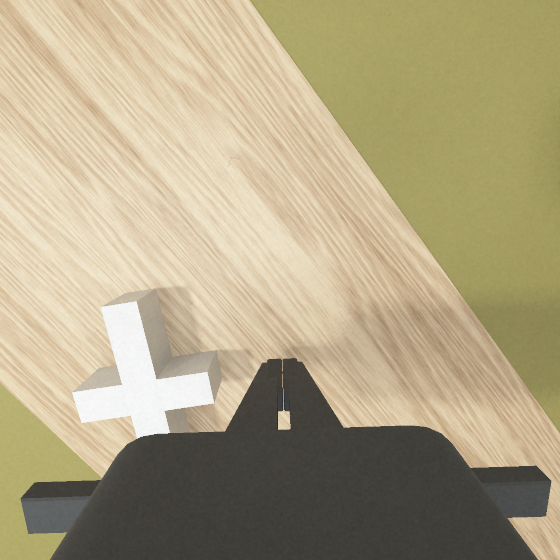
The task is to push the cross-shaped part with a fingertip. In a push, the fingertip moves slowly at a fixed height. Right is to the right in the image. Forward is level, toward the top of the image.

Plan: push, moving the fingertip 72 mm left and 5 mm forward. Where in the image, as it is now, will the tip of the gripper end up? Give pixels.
[124, 356]

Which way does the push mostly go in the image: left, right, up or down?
left

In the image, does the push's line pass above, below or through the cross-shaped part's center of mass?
Above it

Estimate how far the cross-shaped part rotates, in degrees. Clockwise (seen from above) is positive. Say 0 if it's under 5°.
-47
